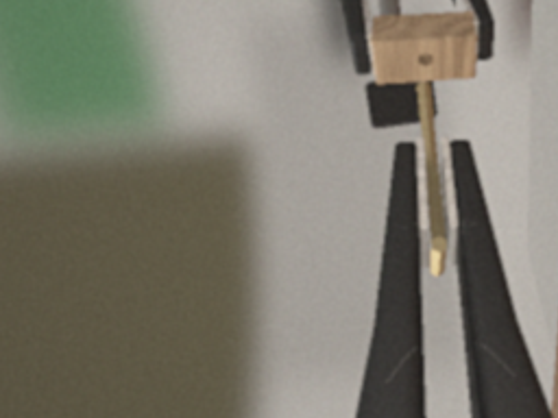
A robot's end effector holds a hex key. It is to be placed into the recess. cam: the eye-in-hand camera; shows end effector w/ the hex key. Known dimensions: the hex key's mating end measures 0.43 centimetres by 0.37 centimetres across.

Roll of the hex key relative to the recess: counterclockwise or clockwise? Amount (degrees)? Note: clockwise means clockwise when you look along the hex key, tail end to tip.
Can't tell exactly from this view: probably between 18° clockwise and 23° counterclockwise. I'd look again from closer, or from another side.
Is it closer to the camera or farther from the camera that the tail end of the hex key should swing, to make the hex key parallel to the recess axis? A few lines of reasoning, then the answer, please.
If it were straight, the hex key would be seen about 35° from end-on
It's seen about 52° from end-on
Its tail end leans 52 - 35 = 17° farther from the camera, so its tip points closer to the camera
Answer: closer
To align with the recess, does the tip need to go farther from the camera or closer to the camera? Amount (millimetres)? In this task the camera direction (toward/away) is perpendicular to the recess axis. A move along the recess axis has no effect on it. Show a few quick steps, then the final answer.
Tip at [424, 85], recess at [425, 59]
Gap along the axis ≈ 11.4 mm
Pushed straight in, it lands at [423, 63]
Its miss has a component of 4.3 px farther from the camera
Scale that way ≈ 2.88 px/mm
Offset = 4.3 / 2.88 = 1.5 mm
Answer: closer, 1.5 mm
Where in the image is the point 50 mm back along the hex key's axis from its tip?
[439, 251]
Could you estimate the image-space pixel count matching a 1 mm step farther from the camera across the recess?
2.9
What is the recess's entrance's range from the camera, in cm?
15.1 cm
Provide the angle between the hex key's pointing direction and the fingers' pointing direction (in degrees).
17°
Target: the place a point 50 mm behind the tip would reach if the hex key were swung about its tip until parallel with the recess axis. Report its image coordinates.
[430, 219]
